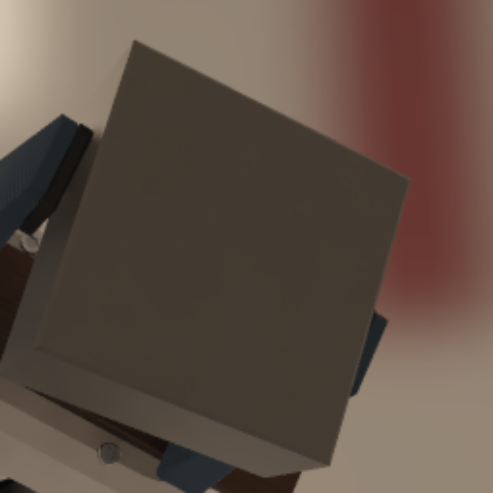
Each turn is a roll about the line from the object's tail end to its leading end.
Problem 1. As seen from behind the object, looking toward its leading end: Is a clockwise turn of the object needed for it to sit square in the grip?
No

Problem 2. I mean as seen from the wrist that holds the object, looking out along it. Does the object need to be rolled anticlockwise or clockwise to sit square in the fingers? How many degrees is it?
7.7° anticlockwise

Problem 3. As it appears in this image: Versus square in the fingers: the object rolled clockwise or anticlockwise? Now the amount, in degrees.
7.7° anticlockwise
